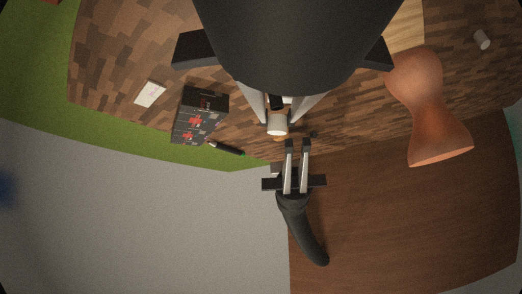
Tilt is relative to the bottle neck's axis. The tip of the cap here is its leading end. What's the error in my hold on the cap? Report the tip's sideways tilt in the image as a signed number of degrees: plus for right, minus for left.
12°
